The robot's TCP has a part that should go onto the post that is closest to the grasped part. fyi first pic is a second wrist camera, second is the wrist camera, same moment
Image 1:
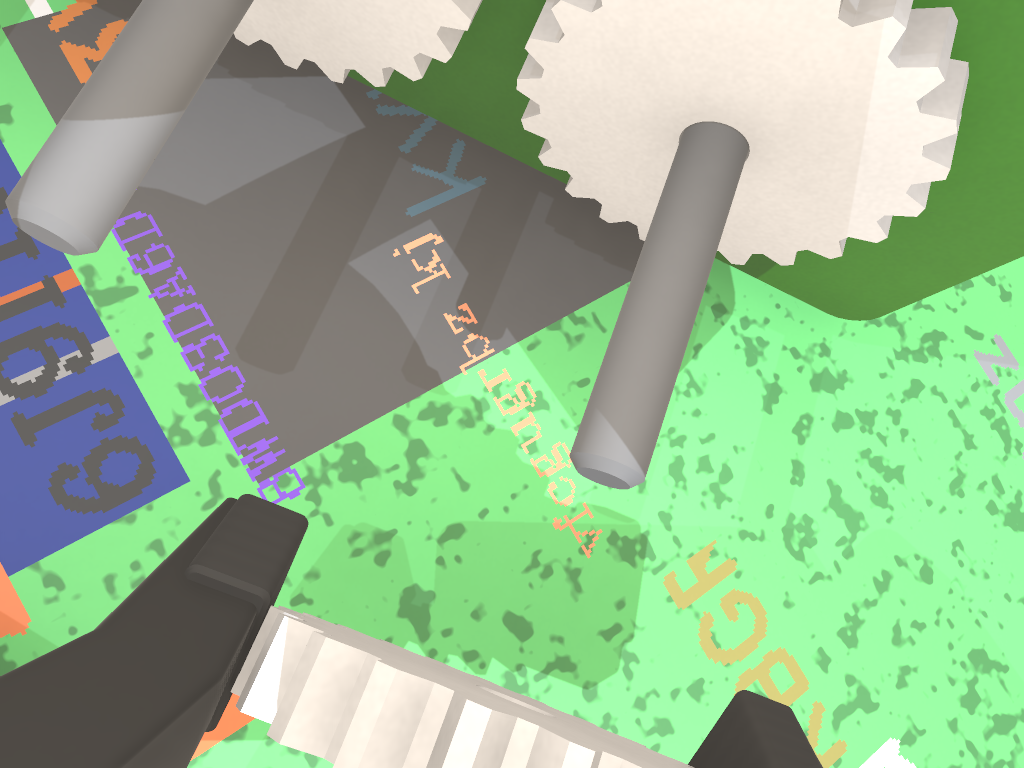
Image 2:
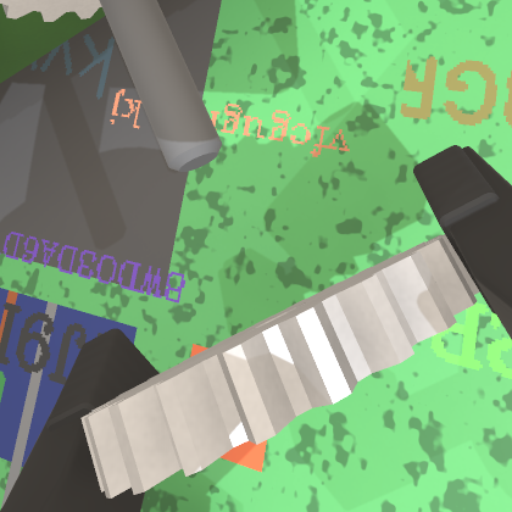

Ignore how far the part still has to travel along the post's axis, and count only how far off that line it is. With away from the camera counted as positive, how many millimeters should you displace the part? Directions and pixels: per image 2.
-3.5 mm
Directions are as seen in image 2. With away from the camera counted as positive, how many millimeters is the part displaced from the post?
3.5 mm
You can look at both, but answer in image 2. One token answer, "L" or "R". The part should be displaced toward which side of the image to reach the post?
L
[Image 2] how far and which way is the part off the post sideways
1.3 mm right
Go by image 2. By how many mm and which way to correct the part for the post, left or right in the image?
1.3 mm left
